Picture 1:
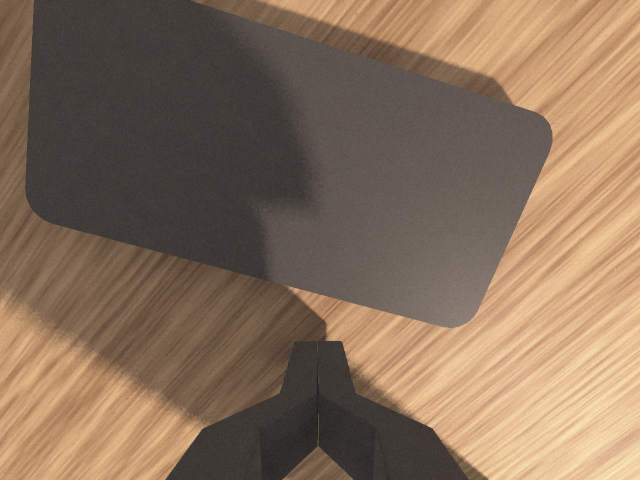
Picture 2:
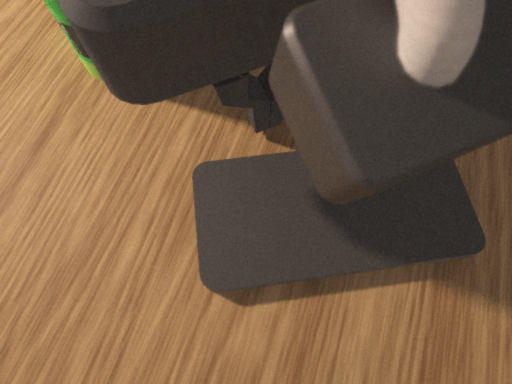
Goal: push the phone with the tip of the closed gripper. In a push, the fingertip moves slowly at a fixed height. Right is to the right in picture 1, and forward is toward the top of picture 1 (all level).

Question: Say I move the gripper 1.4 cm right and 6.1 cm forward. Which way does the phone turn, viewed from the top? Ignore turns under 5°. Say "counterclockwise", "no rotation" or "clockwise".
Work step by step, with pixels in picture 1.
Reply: The push goes from (318, 364) to (360, 196).
In picture 1, it goes mostly up.
The center of mass is at (285, 170).
The push's line passes right of the center of mass.
Pushing up, right of the center of mass, turns it counterclockwise.
Answer: counterclockwise
